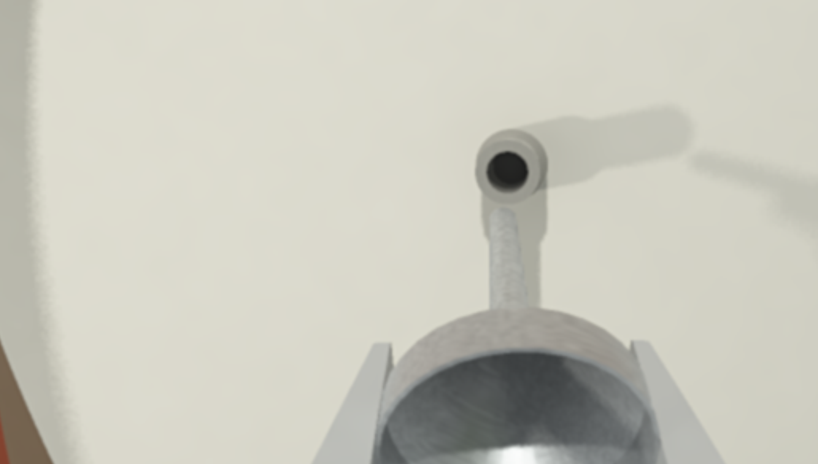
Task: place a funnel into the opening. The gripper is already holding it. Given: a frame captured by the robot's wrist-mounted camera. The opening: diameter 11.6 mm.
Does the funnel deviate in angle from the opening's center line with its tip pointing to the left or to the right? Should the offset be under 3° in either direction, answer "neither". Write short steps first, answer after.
Tip at (503, 219)
50 mm back along its center line: (510, 336)
If it were straight, that would be at (491, 252)
The difference has a component of 19.2 px to the right
At about 5.2 px/mm, that's 19.2 / 5.2 = 3.7 mm
Its rear end leans asin(3.7 / 50) = 4° that way, so its tip points to the left
Answer: Left

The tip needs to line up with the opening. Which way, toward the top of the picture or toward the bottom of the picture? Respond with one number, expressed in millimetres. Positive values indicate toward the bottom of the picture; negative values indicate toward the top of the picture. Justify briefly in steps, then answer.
Tip at (503, 219), opening at (507, 172)
Gap along the axis ≈ 13.1 mm
Pushed straight in, it lands at (505, 213)
Its miss has a component of 41.3 px toward the bottom of the picture
Scale that way ≈ 3.63 px/mm
Offset = 41.3 / 3.63 = 11.4 mm
Answer: -11.4

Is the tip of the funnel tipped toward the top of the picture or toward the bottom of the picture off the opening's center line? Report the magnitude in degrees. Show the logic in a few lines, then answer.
Tip at (503, 219)
50 mm back along its center line: (510, 336)
If it were straight, that would be at (491, 252)
The difference has a component of 86.8 px toward the bottom of the picture
At about 5.07 px/mm, that's 86.8 / 5.07 = 17.1 mm
Its rear end leans asin(17.1 / 50) = 20° that way, so its tip points toward the top of the picture
Answer: Up, 20°
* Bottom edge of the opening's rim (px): (507, 193)
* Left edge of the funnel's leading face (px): (489, 219)
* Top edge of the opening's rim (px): (507, 151)
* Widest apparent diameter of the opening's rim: 42 px
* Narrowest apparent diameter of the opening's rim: 42 px
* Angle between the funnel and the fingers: 0°
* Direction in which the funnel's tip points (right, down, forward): [0.01, -0.56, 0.83]
